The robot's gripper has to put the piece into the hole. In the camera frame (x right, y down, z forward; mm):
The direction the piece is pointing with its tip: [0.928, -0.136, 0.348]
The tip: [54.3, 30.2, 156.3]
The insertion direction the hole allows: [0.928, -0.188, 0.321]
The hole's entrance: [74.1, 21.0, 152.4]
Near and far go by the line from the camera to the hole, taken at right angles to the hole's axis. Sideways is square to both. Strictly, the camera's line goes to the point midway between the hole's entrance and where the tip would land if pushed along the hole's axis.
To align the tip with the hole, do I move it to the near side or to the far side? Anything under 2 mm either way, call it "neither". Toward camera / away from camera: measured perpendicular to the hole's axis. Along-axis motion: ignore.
Near side

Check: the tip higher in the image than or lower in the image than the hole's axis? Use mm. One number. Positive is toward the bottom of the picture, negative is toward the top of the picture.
1.9

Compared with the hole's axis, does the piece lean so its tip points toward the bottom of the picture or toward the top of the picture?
Down

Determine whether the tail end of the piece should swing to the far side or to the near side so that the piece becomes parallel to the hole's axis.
Far side
